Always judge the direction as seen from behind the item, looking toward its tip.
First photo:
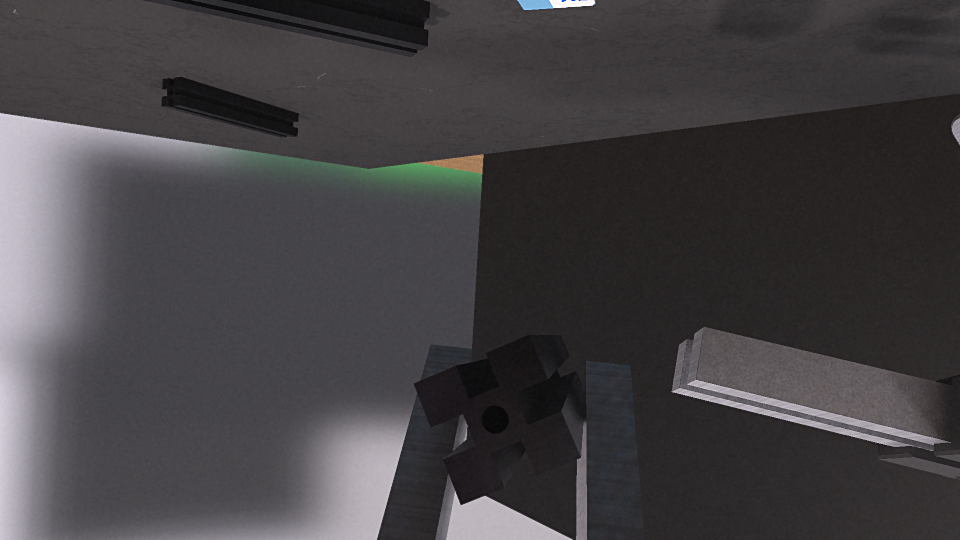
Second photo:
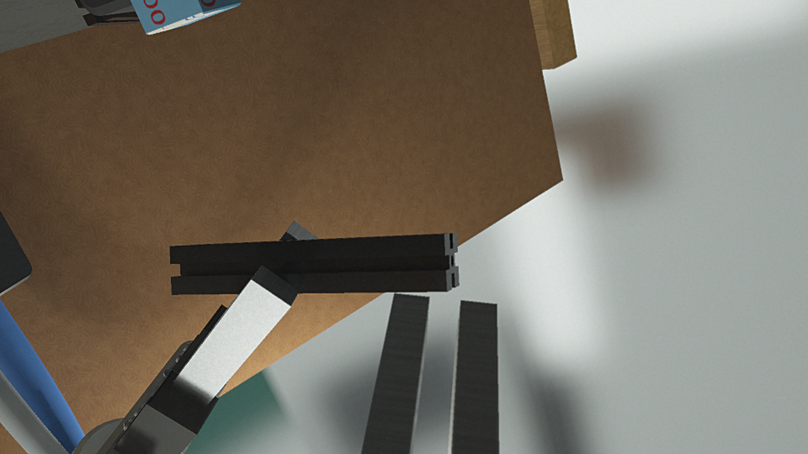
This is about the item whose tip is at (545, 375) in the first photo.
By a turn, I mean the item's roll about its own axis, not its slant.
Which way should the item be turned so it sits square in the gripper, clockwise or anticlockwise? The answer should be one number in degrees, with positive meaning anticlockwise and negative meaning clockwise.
-29
